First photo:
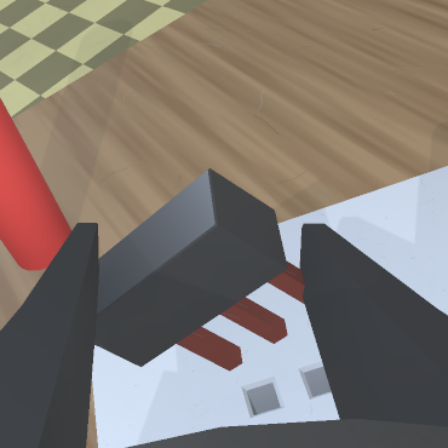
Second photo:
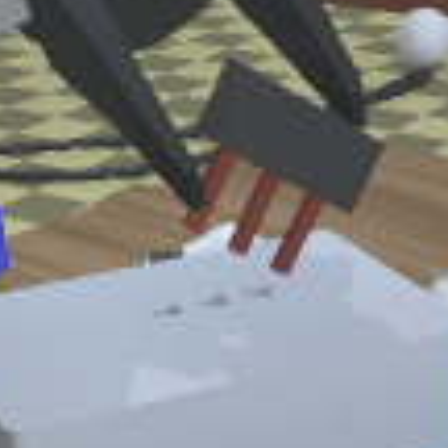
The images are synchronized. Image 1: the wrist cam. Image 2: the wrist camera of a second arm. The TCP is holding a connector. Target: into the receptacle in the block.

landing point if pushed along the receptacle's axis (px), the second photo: (237, 302)
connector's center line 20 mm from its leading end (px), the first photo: (203, 289)
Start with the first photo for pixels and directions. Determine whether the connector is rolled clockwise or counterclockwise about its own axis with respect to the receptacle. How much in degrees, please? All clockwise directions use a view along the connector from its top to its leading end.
clockwise, 7.9°
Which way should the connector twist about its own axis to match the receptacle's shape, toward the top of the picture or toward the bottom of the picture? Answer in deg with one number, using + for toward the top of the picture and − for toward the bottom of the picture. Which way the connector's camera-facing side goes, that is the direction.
7.9
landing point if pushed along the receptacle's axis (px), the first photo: (292, 366)
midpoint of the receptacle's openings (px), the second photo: (212, 300)
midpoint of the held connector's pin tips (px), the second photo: (235, 251)
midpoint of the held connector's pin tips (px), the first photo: (279, 331)
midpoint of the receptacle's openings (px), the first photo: (320, 378)
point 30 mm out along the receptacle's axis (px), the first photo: (287, 282)
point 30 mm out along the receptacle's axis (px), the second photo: (207, 168)
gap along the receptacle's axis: 12 mm
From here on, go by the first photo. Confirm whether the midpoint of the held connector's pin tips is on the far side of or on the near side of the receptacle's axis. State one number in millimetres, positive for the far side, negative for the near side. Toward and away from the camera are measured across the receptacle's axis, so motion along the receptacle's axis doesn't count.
4
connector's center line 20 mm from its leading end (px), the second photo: (276, 167)
